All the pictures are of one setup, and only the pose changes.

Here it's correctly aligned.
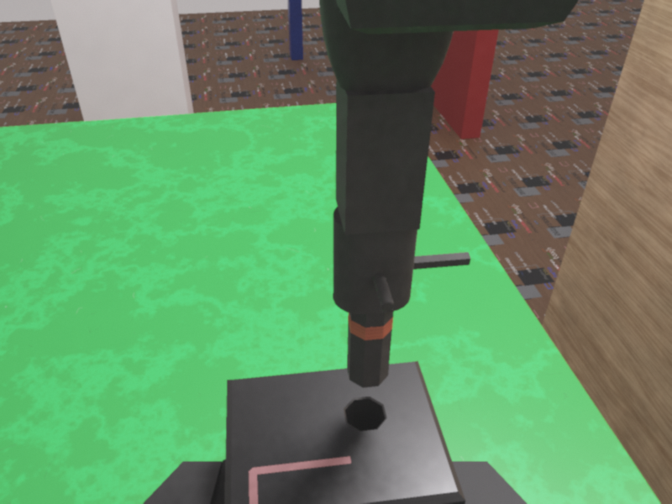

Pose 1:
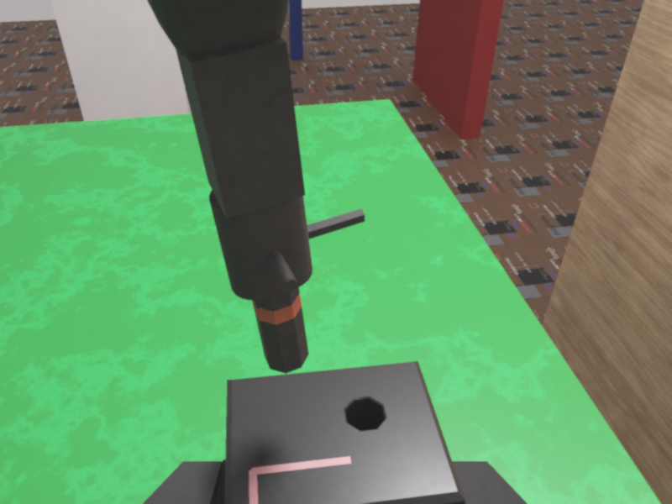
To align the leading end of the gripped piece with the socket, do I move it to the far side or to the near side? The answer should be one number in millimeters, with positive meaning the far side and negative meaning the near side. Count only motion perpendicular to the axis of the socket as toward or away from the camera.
1.6

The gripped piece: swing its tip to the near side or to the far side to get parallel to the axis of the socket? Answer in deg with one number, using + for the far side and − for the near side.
-2.7

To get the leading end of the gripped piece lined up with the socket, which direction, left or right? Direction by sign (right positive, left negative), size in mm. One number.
10.2

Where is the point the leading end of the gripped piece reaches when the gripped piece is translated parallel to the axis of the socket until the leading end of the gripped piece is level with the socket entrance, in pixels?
(291, 423)

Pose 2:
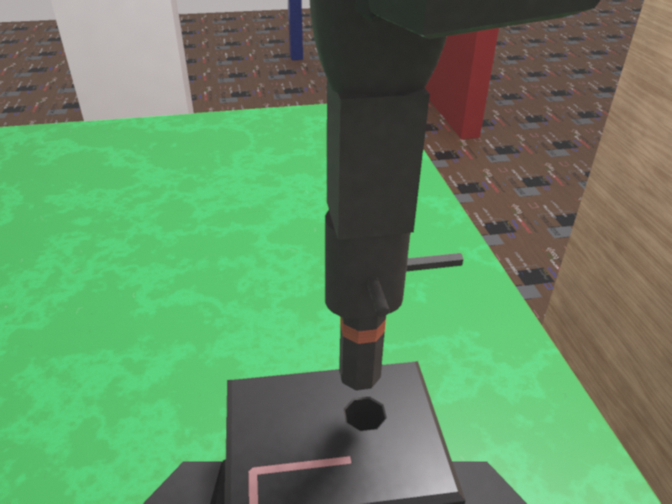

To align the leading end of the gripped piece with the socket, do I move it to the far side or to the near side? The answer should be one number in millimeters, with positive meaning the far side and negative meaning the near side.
0.8

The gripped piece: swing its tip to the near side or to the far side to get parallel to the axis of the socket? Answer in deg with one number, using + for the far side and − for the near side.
-1.1

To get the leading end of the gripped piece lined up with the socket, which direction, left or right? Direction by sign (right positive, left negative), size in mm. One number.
1.0

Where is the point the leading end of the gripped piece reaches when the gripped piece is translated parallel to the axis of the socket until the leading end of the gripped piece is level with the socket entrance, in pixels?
(357, 417)

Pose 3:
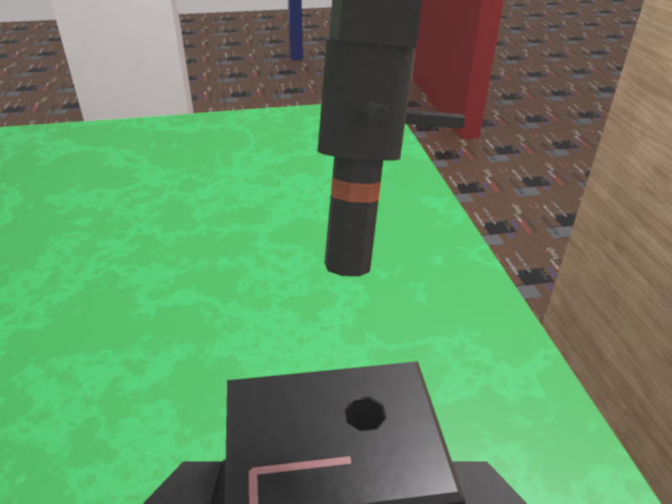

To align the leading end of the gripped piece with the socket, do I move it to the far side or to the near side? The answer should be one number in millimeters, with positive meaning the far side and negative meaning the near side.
-0.9

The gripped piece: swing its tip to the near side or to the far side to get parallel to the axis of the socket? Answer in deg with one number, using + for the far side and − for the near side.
18.0

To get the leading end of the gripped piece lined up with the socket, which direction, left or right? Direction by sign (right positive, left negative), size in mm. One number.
3.0

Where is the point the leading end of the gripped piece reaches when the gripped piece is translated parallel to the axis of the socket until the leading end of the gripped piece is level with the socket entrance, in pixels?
(343, 406)
